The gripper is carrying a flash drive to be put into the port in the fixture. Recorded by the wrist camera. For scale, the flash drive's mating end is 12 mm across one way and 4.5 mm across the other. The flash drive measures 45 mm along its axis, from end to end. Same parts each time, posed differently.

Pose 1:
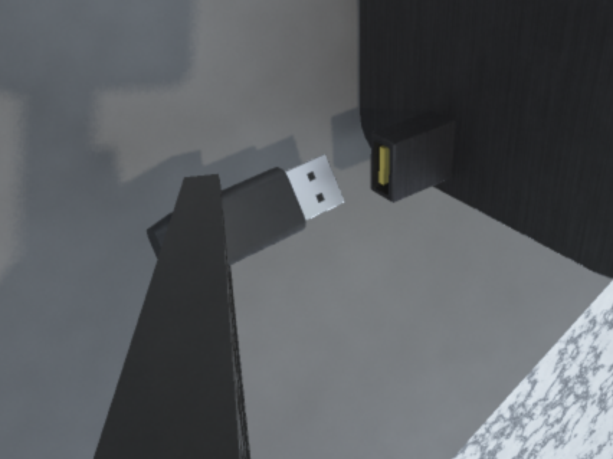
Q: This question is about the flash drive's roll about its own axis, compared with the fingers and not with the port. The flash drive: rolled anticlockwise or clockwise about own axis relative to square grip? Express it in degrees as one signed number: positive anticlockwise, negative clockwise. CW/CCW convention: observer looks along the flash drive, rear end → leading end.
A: 31

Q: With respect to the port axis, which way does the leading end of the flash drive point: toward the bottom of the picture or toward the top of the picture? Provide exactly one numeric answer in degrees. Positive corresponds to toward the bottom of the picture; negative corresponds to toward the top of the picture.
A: -3

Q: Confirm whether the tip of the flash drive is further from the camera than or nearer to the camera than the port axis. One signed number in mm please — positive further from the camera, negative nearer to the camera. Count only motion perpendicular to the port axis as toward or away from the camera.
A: 3.2

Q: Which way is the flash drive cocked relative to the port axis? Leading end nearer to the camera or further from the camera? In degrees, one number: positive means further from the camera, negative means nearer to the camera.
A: -2

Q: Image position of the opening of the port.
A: (381, 168)

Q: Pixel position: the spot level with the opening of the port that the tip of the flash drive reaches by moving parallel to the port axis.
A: (370, 163)

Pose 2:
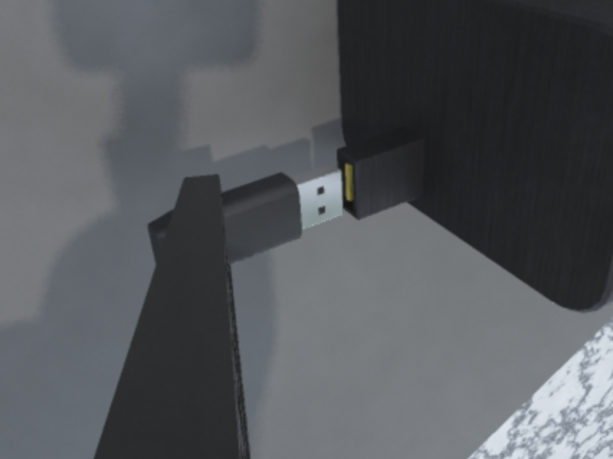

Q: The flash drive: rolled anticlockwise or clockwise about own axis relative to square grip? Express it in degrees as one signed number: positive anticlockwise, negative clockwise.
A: 0

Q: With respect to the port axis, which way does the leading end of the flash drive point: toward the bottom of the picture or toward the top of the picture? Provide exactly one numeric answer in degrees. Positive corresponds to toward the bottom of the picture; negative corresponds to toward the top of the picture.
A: 0

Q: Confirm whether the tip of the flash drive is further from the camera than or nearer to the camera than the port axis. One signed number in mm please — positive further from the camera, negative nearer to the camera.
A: -0.1

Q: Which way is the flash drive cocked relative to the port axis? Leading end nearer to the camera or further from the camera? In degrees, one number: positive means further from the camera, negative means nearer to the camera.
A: 0

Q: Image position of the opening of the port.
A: (346, 185)

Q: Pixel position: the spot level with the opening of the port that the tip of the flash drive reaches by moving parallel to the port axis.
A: (346, 185)

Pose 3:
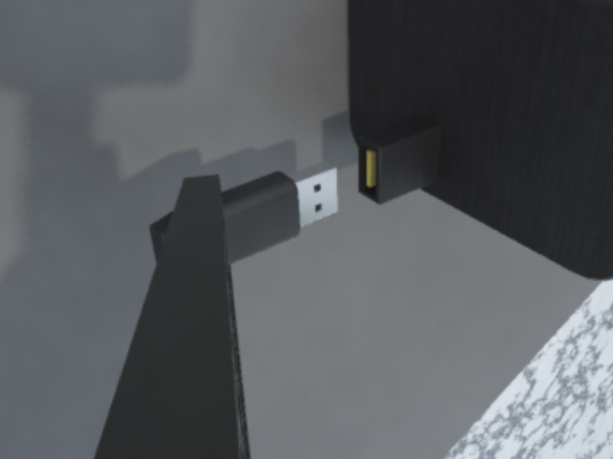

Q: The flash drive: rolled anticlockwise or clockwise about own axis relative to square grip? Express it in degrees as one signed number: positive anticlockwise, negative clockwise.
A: 0

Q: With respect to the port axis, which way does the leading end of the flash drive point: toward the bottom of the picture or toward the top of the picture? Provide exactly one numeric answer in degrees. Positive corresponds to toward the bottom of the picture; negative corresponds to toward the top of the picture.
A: 0

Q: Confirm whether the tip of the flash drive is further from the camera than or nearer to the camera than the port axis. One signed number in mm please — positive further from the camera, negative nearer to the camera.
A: 0.0

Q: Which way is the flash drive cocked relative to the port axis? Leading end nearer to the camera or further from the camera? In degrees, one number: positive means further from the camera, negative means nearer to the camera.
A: 0

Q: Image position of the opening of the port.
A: (368, 171)

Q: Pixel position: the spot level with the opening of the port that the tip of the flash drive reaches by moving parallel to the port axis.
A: (368, 171)

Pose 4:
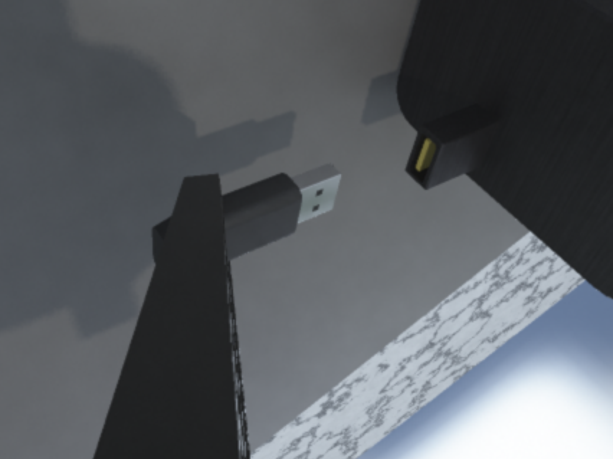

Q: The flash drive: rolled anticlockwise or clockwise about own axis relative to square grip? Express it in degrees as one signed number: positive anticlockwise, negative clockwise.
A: -19

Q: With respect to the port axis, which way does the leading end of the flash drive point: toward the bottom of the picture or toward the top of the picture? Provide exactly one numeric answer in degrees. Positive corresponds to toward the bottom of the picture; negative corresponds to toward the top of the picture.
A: 0

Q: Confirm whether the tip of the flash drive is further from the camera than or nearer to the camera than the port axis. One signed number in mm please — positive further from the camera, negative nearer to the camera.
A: 1.5

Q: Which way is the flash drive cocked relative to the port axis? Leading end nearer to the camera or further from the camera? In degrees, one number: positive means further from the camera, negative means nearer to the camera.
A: 0

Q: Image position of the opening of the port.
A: (422, 158)

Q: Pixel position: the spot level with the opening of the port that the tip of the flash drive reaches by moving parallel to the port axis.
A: (415, 152)

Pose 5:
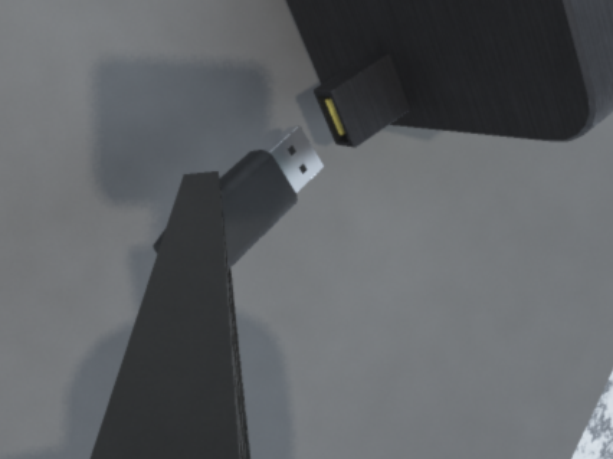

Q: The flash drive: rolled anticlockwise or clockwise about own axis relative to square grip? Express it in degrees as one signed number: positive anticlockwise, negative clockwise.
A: 24

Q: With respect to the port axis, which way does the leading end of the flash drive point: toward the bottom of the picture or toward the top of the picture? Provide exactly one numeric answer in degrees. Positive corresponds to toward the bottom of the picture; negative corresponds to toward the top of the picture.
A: -7

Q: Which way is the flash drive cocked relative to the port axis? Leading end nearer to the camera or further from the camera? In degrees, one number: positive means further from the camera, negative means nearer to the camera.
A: 9

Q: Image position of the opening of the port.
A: (333, 119)

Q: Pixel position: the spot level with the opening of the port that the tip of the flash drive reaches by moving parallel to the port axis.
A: (337, 125)

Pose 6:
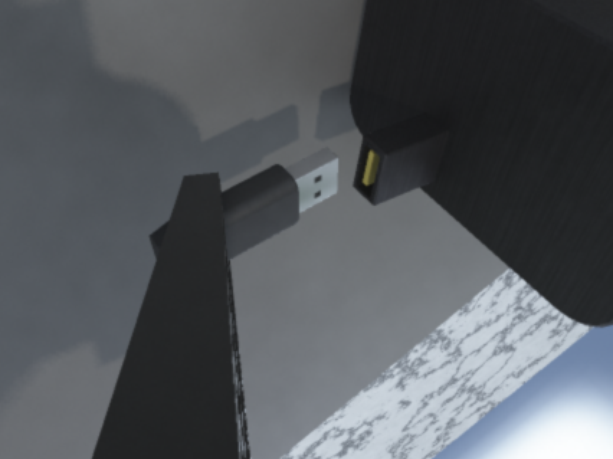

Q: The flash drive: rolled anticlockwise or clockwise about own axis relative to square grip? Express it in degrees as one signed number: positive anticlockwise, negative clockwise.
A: -17

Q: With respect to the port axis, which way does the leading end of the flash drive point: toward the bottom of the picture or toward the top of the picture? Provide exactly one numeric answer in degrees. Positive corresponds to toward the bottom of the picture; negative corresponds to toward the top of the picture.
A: -7

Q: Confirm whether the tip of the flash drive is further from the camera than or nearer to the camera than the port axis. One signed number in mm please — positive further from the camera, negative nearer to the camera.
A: 2.8

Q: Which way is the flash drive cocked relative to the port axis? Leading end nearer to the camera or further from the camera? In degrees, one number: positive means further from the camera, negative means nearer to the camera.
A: -7

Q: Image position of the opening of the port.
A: (367, 171)

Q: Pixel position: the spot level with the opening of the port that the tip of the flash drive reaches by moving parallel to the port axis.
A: (356, 160)

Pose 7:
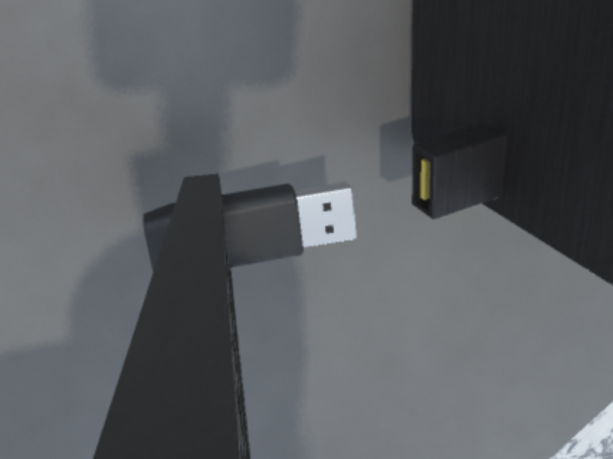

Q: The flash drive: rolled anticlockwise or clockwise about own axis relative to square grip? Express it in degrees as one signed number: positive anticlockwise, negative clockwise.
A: 10

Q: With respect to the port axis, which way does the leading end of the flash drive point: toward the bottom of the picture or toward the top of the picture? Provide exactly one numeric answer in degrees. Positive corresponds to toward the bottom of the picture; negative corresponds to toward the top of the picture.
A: 8

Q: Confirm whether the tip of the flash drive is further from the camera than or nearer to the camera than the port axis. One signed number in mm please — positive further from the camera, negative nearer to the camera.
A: 1.3

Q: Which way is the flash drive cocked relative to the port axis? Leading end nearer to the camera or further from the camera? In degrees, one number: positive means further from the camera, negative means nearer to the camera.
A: -14

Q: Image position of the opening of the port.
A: (422, 182)

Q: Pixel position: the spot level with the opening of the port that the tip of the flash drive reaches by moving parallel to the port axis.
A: (420, 187)
